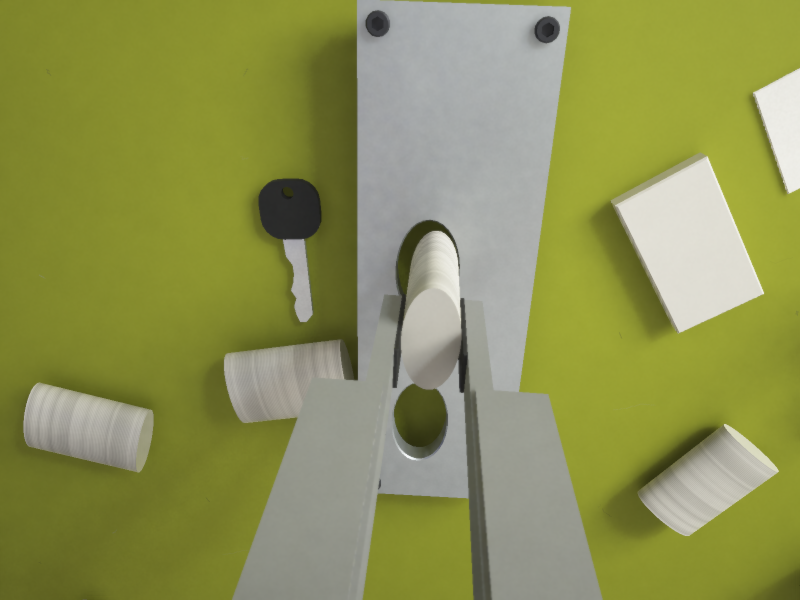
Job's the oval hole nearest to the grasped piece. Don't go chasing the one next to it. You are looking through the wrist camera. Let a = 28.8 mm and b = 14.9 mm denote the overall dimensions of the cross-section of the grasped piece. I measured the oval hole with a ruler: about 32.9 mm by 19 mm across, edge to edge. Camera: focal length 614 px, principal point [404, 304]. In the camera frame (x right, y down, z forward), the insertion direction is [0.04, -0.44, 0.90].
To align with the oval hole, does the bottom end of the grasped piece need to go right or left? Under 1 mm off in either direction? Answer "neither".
Left
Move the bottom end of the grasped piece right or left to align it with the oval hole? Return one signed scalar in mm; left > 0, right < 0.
2.0
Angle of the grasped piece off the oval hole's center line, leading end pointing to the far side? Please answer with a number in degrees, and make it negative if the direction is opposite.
0
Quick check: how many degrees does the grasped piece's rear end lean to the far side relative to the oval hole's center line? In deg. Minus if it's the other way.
0
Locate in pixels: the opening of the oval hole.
[427, 272]
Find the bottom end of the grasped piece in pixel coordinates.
[433, 275]
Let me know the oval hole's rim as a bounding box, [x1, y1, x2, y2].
[397, 221, 458, 318]
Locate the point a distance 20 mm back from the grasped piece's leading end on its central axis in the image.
[432, 303]
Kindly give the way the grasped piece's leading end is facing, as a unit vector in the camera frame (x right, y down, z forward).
[0.06, -0.43, 0.90]
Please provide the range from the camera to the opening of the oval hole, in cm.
19.1 cm
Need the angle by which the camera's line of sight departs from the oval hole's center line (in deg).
23
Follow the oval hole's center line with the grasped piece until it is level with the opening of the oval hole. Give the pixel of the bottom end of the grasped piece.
[433, 273]
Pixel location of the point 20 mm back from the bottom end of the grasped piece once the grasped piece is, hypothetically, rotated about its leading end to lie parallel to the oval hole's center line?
[433, 303]
